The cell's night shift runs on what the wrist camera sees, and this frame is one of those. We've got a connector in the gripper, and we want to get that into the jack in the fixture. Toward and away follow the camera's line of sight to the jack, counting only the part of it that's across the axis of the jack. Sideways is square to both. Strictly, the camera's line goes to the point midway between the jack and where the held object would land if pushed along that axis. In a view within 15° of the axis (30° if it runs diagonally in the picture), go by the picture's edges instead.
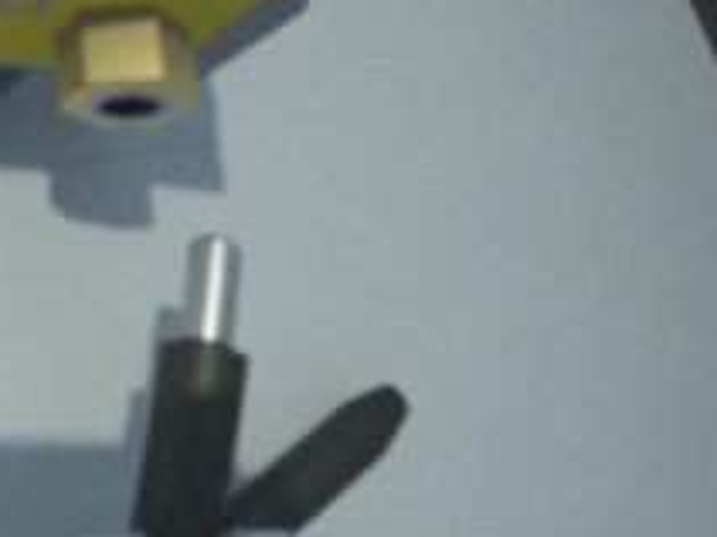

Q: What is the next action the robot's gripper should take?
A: Tilt the connector's back end 8.4° to the right and 5.3° further from the camera, pivoting on its leading end. Move the connector 7.5 mm to the left and 9.3 mm nearer to the camera. Then push it straight in.
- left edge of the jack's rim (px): (96, 109)
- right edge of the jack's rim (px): (161, 105)
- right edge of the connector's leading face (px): (235, 243)
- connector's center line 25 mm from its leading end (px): (181, 497)
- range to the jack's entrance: 8.1 cm
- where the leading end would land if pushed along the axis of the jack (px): (208, 136)
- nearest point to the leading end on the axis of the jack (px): (136, 221)
